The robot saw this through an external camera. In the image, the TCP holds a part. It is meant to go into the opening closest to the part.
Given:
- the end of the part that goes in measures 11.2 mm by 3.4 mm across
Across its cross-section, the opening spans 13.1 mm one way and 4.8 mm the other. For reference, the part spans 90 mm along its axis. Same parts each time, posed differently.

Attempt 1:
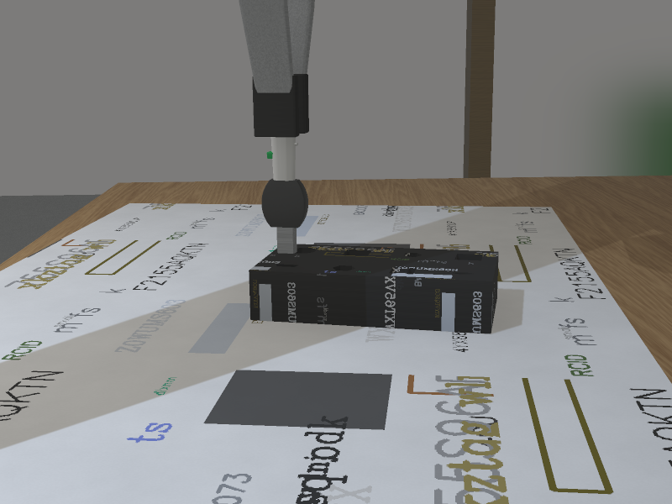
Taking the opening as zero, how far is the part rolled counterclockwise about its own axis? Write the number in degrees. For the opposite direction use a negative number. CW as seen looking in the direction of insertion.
0

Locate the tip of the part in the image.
[286, 252]

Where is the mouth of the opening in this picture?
[286, 265]

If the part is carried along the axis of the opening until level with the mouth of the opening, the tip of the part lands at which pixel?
[286, 265]

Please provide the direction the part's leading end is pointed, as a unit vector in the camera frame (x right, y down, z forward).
[0.01, 0.97, 0.23]

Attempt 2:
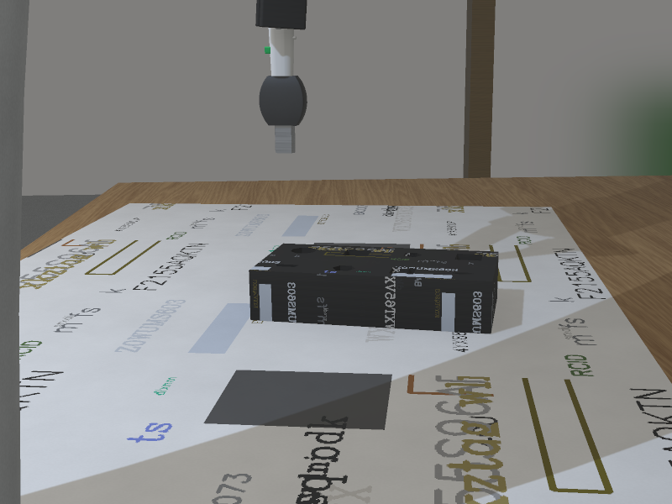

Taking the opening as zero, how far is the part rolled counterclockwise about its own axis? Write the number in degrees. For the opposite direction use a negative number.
0

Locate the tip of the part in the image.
[284, 152]

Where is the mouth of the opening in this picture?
[286, 265]

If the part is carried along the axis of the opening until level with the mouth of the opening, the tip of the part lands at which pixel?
[287, 265]

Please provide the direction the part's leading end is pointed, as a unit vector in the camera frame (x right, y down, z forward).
[0.01, 0.97, 0.23]

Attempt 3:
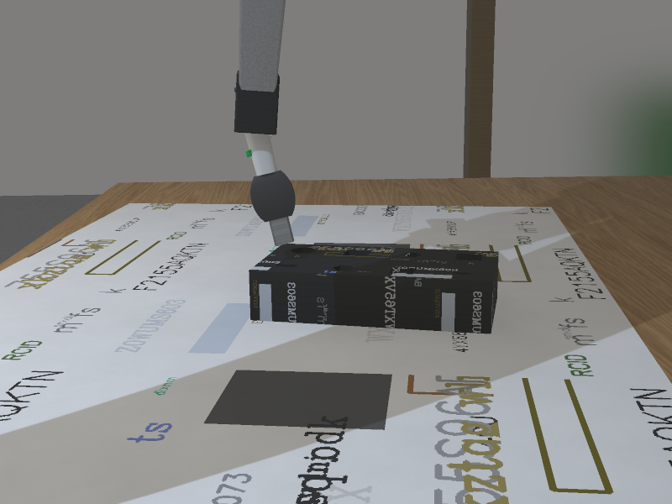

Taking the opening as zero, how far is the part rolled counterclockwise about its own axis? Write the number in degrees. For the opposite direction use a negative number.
18

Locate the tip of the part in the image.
[284, 243]

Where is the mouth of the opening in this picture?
[286, 265]

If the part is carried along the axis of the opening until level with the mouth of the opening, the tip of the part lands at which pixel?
[285, 261]

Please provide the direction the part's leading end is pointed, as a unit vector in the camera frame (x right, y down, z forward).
[0.23, 0.96, 0.14]

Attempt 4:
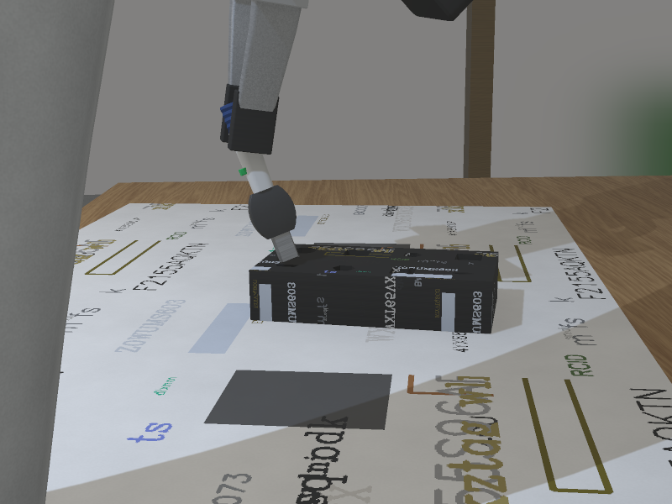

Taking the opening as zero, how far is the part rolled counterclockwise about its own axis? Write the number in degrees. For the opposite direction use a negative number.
30

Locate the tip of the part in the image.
[290, 259]

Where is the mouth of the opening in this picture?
[286, 265]

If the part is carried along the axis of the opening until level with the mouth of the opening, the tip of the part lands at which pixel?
[290, 265]

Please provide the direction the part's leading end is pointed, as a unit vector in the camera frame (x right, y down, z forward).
[0.35, 0.93, 0.13]

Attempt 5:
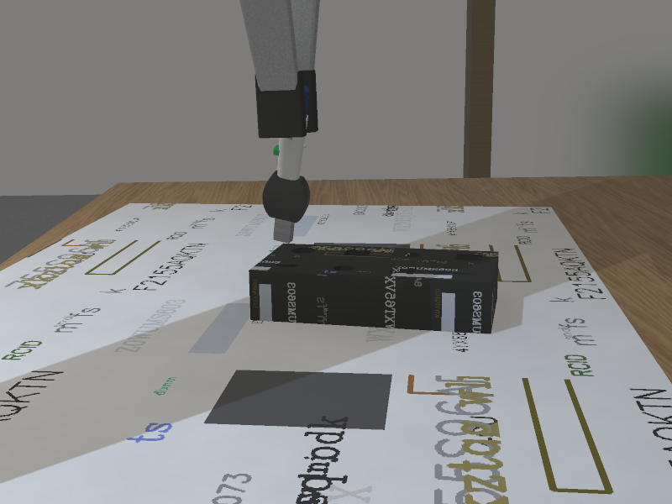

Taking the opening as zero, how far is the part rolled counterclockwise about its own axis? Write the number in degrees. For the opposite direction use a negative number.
0

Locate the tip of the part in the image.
[282, 240]

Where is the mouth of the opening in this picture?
[286, 265]

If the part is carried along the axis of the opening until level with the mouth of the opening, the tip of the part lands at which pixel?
[282, 265]

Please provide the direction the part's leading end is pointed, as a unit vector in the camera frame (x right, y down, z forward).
[-0.12, 0.83, 0.55]

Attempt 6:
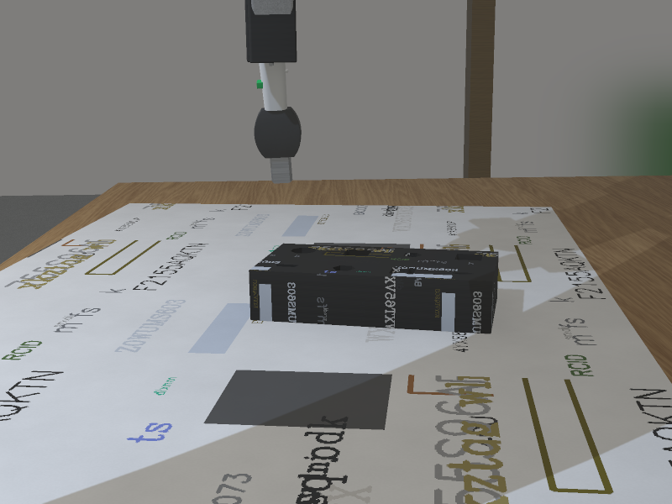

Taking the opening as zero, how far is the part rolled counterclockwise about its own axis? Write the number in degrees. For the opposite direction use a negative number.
12

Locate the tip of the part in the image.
[282, 182]

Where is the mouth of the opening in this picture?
[286, 265]

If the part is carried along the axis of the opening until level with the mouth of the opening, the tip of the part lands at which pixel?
[284, 266]

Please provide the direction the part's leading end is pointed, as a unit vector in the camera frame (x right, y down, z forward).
[0.05, 0.91, 0.42]

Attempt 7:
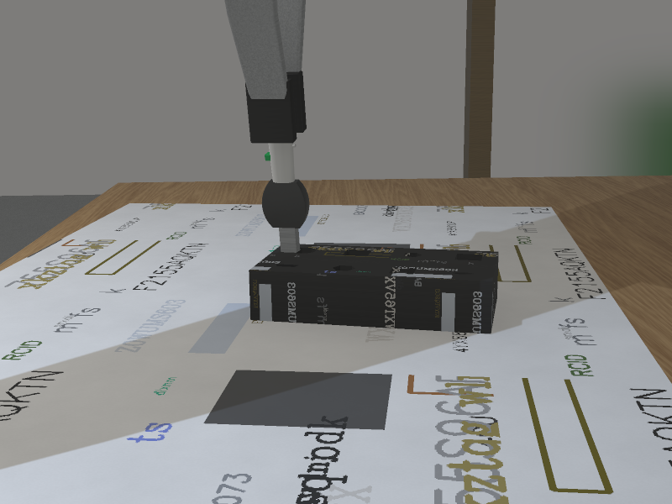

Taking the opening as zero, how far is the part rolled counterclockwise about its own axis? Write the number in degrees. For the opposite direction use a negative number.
-1

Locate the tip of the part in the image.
[289, 251]

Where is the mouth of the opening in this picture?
[286, 265]

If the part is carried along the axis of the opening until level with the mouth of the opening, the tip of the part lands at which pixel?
[289, 266]

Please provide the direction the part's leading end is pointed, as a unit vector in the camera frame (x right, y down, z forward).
[0.05, 0.92, 0.38]
